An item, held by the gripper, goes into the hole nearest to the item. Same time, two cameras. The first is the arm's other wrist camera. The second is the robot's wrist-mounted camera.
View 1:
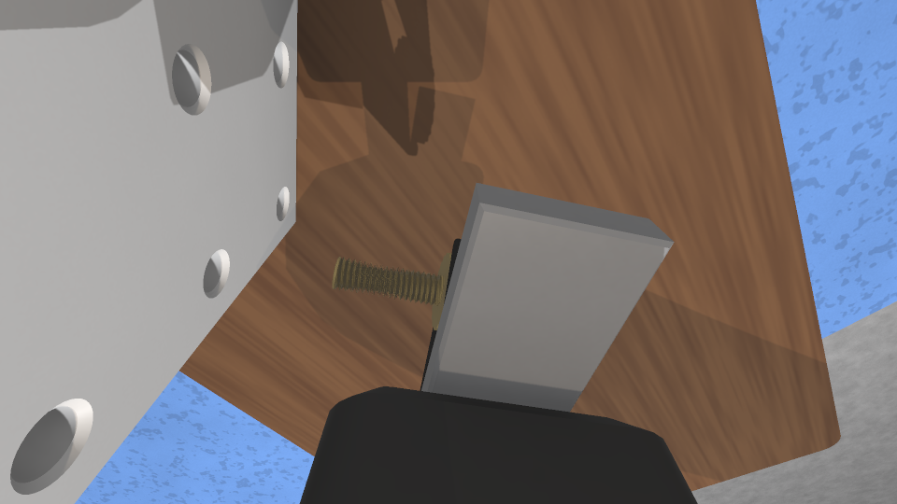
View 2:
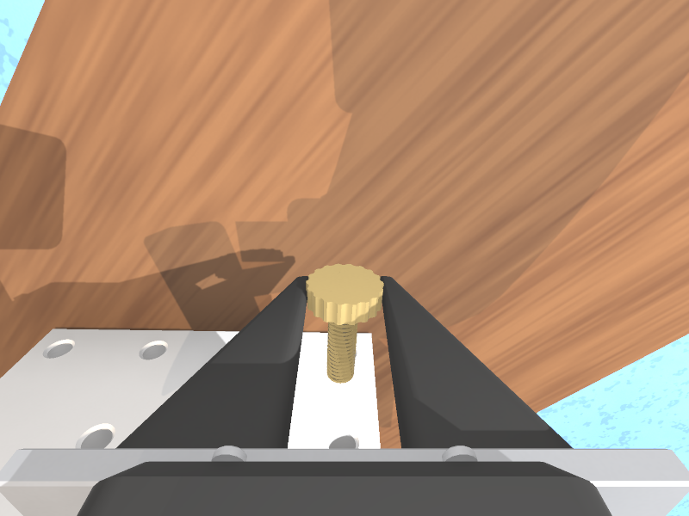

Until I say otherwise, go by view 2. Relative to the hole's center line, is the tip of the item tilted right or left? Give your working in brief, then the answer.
Tip at [340, 373]
30 mm back along its center line: [343, 305]
If it were straight, that would be at [340, 307]
The difference has a component of 3.4 px right
At about 3.13 px/mm, that's 3.4 / 3.13 = 1.1 mm
Its back end leans asin(1.1 / 30) = 2° that way, so its tip points left
=> left
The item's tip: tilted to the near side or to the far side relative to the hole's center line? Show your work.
If it were straight, the item would be seen about 42° from end-on
It's seen about 44° from end-on
Its back end leans 44 - 42 = 2° to the far side, so its tip points to the near side
=> near side
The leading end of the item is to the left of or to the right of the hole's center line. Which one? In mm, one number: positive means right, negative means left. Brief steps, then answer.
Tip at [340, 373], hole at [342, 442]
Gap along the axis ≈ 28.7 mm
Pushed straight in, it lands at [340, 423]
Its miss has a component of 2.0 px left
Scale that way ≈ 2.56 px/mm
Offset = 2.0 / 2.56 = 0.8 mm
=> -0.8
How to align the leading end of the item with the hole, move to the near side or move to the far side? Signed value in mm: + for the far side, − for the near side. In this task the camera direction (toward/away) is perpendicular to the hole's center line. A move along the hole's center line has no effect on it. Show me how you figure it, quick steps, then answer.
View 2: tip at [340, 373], hole at [342, 442]
View 1: tip at [335, 272], hole at [217, 273]
Let g be the gap along the axis, d the offset away from view 2's camera, and s the offset to the right in view 2
s ≈ -0.8 mm
In view 2 it looks 22.2 mm out along the axis: 0.54 g + 0.84 d = 22.2
In view 1 it looks 28.5 mm out along the axis: 0.91 g + 0.31 d + 0.26 s = 28.5
Solving: g = 28.9 mm, d = 7.9 mm
=> -7.9
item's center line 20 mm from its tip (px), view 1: [403, 284]
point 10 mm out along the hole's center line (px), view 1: [256, 280]
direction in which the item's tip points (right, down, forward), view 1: [-0.97, -0.19, -0.18]
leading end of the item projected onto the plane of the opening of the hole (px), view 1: [231, 255]
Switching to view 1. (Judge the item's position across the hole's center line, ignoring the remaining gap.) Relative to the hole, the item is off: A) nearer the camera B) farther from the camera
B
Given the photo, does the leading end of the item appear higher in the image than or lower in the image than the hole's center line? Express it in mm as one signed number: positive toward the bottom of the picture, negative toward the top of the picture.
-5.5
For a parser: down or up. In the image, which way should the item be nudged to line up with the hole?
down
